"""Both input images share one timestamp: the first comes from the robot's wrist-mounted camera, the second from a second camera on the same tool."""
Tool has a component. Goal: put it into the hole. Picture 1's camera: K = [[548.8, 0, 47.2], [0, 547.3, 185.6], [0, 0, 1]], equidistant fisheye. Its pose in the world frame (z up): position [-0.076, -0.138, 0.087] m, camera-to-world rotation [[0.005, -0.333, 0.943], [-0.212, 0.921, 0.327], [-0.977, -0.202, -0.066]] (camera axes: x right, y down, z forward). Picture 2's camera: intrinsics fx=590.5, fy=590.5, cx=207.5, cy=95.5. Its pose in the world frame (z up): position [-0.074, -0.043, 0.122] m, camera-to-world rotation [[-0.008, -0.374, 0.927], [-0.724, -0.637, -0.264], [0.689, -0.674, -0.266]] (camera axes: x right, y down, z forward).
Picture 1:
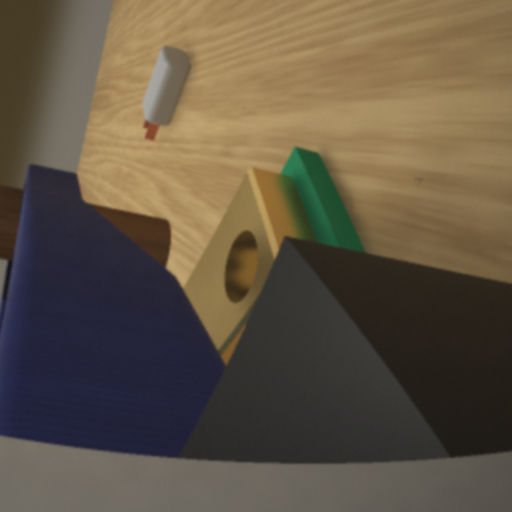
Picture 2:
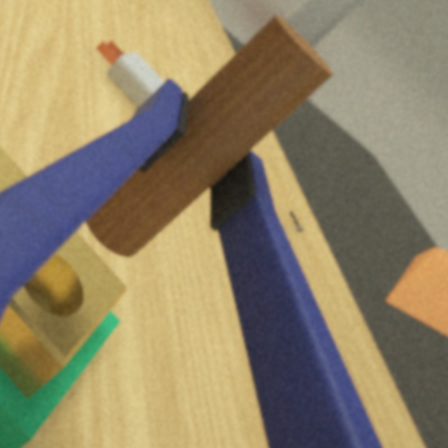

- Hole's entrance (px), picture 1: (240, 266)
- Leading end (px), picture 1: (158, 253)
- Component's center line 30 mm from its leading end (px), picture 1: (43, 230)
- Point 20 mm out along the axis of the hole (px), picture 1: (171, 253)
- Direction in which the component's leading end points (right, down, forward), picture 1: [0.98, 0.21, 0.07]
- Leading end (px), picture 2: (111, 226)
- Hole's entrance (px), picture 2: (52, 281)
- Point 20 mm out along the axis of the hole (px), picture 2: (103, 233)
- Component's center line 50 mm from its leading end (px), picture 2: (259, 87)
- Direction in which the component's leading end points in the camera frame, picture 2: [-0.69, 0.67, 0.26]
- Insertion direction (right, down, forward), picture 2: [-0.69, 0.67, 0.27]
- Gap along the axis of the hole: 24 mm
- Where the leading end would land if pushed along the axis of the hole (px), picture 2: (51, 283)
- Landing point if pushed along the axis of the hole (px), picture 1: (241, 268)
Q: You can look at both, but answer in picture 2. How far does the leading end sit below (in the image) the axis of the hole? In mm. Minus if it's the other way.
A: 0
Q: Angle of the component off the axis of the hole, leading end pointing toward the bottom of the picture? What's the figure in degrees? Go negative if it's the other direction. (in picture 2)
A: 0
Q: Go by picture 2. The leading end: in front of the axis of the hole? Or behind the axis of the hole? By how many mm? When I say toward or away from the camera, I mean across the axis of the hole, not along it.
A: In front, 1 mm
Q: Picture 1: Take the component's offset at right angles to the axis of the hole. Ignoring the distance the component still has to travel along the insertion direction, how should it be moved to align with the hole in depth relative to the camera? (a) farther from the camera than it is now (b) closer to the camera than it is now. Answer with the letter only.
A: a
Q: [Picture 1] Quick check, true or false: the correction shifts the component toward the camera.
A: False
